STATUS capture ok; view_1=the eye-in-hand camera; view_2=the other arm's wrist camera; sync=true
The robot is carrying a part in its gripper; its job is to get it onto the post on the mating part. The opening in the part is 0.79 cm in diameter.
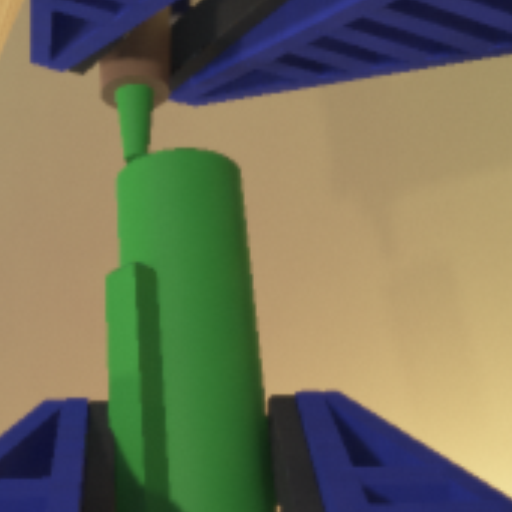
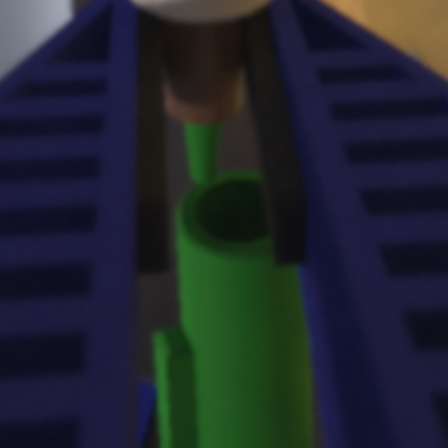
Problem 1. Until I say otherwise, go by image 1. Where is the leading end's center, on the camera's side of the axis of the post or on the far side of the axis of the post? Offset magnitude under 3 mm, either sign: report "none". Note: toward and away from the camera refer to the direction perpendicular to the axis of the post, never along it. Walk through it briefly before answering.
Image 1: leading end at (178, 175), post at (136, 159)
Image 2: leading end at (240, 209), post at (203, 175)
Let g be the gap along the axis, d the offset away from image 1's camera, and s the offset to the right in image 1
s ≈ 3.6 mm
In image 1 it looks 1.4 mm out along the axis: 0.88 g + 0.47 d - 0.01 s = 1.4
In image 2 it looks 2.6 mm out along the axis: 0.82 g - 0.51 d + 0.26 s = 2.6
Solving: g = 1.8 mm, d = -0.3 mm
Answer: none
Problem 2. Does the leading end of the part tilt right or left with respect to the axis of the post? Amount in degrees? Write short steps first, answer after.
Leading end at (178, 175)
20 mm back along its center line: (195, 411)
If it were straight, that would be at (188, 410)
The difference has a component of 7.5 px right
At about 13.05 px/mm, that's 7.5 / 13.05 = 0.6 mm
Its tail end leans asin(0.6 / 20) = 2° that way, so its leading end points left
Answer: 2° left
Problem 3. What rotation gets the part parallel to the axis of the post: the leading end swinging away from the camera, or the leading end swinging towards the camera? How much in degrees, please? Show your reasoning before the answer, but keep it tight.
Leading end at (178, 175)
20 mm back along its center line: (195, 411)
If it were straight, that would be at (188, 410)
The difference has a component of 1.8 px away from the camera
At about 3.93 px/mm, that's 1.8 / 3.93 = 0.5 mm
Its tail end leans asin(0.5 / 20) = 1° that way, so its leading end points towards the camera
Answer: 1° away
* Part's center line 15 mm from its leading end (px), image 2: (247, 366)
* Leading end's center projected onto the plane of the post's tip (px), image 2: (240, 189)
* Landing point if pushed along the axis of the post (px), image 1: (177, 156)
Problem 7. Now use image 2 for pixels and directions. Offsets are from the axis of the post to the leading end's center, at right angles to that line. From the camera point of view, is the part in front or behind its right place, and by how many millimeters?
In front, 1.8 mm
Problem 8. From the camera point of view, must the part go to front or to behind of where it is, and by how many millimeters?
To behind, 1.8 mm
